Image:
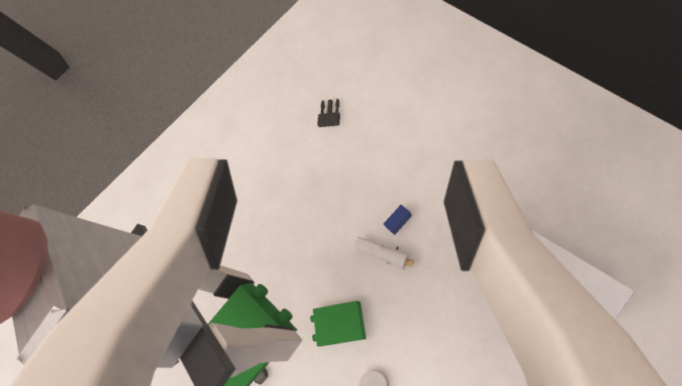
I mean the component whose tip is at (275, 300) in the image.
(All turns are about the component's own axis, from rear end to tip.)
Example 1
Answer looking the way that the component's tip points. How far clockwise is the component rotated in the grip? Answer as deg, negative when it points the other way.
+24
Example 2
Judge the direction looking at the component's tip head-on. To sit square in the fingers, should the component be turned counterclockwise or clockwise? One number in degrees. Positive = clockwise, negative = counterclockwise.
+24
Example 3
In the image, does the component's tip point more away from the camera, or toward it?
toward
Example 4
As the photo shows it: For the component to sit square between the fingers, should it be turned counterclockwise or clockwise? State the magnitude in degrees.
clockwise, 24 degrees
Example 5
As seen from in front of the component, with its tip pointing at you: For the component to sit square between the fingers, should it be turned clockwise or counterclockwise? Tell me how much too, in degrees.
clockwise, 24 degrees
